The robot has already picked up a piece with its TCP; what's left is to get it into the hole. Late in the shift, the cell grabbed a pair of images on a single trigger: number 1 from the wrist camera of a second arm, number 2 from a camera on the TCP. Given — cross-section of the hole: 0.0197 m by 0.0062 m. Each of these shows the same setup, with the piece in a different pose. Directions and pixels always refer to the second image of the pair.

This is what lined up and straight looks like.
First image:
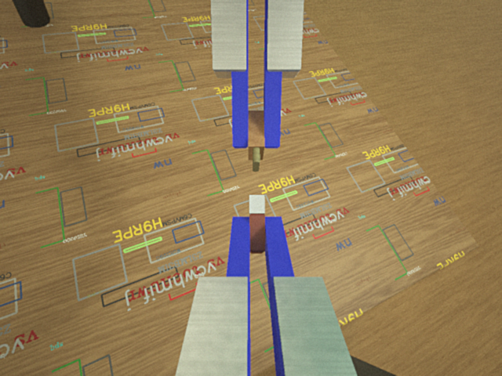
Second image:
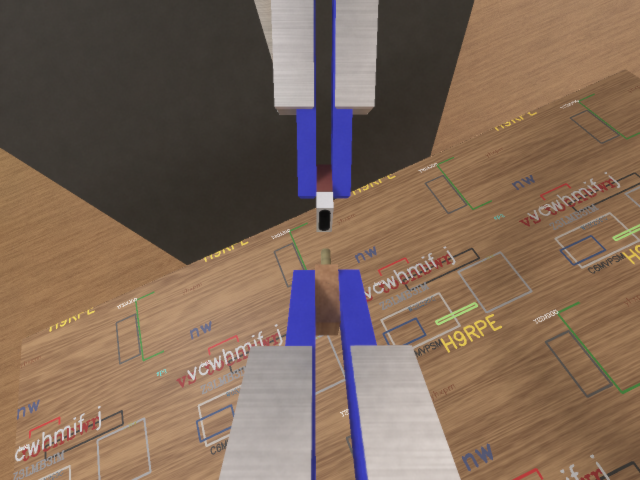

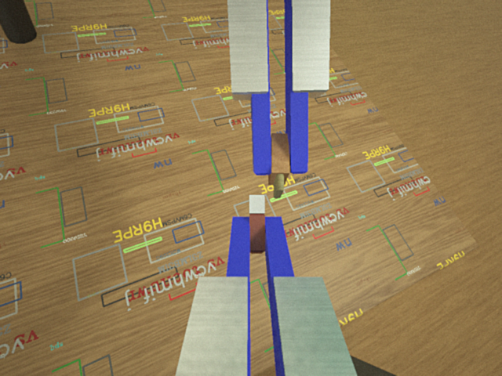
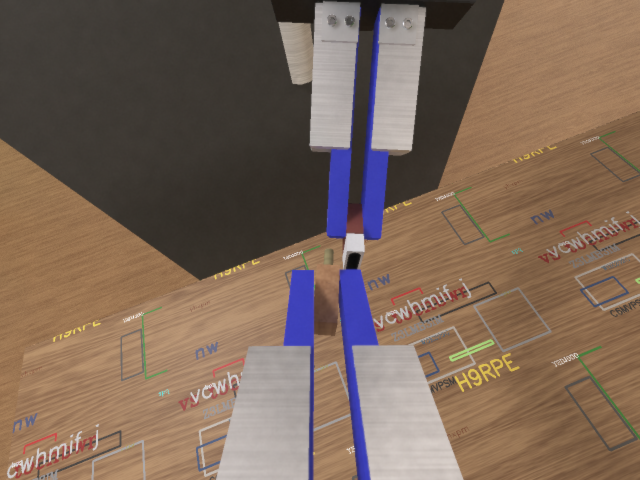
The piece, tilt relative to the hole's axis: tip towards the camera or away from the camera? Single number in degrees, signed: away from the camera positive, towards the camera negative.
-2

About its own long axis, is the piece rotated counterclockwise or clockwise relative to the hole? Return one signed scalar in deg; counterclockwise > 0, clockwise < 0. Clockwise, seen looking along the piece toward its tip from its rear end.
1

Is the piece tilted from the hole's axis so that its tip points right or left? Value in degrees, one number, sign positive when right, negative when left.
2

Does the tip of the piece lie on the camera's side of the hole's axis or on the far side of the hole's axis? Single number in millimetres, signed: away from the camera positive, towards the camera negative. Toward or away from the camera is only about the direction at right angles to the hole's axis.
-8

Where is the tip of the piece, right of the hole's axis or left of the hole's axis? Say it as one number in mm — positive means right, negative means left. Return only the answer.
-12

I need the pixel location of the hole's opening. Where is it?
(353, 262)

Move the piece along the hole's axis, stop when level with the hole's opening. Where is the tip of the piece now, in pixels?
(328, 254)

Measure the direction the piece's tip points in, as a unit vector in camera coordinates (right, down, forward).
[0.08, -0.85, 0.53]

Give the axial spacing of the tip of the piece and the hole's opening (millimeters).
1 mm

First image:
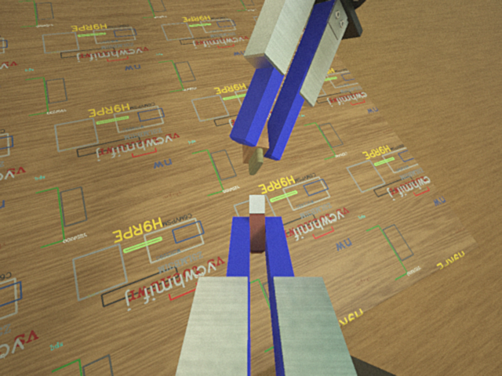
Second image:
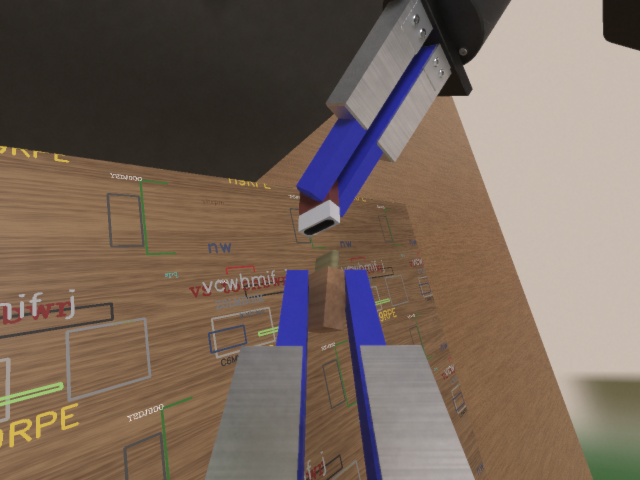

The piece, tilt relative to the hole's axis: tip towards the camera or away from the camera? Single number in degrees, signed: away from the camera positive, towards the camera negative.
-7

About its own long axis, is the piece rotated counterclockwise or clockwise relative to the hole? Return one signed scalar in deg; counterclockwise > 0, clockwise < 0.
19

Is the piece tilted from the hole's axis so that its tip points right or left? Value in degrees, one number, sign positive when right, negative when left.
6

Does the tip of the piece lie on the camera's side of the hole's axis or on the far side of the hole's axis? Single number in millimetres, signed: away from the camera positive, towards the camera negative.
-3

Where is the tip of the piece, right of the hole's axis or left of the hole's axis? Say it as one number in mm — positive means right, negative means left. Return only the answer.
4

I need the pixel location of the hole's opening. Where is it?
(318, 227)

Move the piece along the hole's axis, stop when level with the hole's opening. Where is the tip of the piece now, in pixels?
(326, 224)

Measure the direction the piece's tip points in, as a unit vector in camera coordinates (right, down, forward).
[0.09, -0.90, 0.42]

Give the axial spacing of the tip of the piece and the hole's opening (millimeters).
19 mm
